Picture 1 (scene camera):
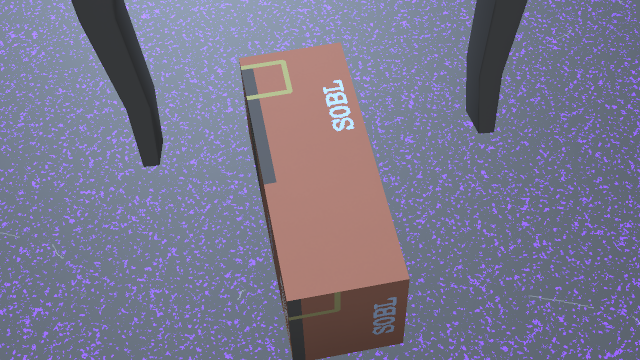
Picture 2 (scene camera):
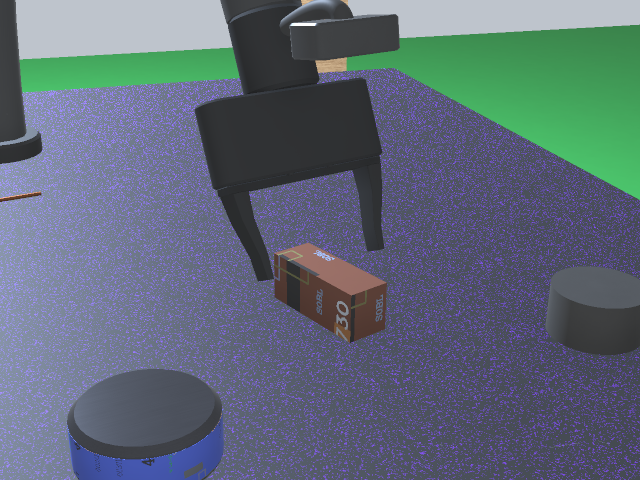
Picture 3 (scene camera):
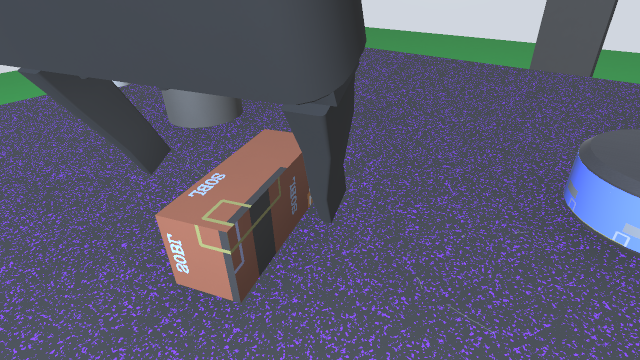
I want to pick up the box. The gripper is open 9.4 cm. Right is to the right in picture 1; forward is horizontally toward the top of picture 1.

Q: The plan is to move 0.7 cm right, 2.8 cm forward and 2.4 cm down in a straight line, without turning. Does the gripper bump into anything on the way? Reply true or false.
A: false
